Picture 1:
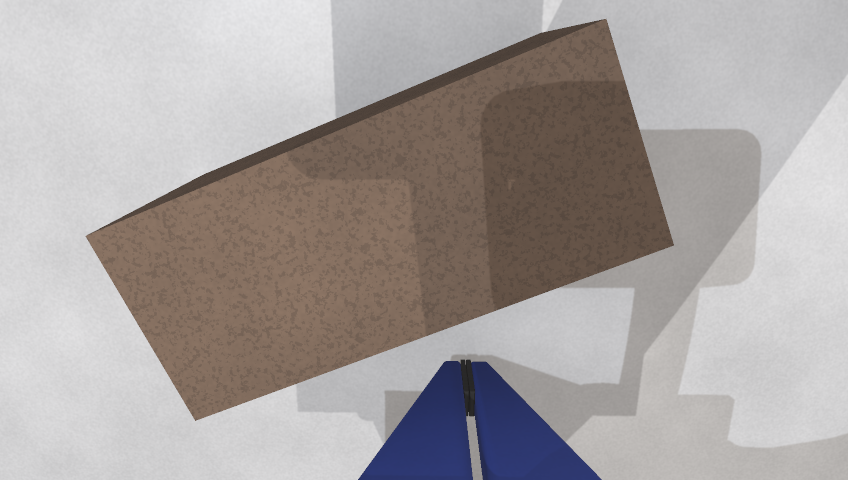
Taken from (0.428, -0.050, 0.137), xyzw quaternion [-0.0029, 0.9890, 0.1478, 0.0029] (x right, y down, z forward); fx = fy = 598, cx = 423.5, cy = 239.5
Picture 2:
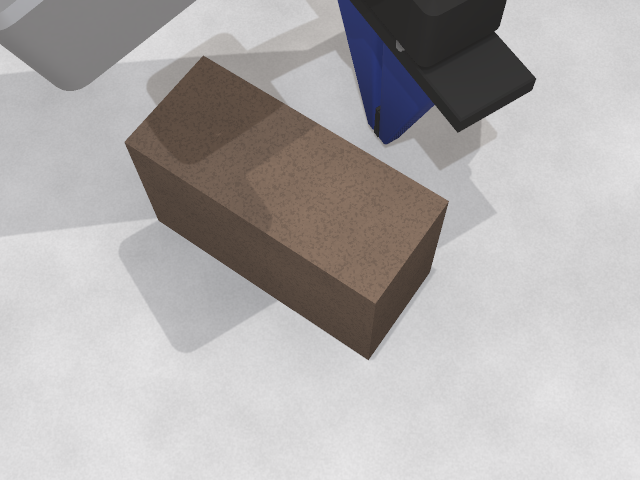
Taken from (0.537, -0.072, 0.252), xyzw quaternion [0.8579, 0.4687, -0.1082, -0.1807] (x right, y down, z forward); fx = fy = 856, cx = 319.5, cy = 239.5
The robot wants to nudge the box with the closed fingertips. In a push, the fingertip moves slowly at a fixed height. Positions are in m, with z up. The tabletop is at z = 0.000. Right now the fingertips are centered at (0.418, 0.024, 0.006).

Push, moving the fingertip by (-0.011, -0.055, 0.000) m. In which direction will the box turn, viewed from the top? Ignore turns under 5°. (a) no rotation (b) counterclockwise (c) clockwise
b

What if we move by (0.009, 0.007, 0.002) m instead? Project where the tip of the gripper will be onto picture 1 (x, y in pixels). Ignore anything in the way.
(428, 400)

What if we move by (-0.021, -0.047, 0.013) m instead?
(580, 195)

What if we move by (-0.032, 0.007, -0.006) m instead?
(588, 385)

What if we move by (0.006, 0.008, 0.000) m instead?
(439, 400)
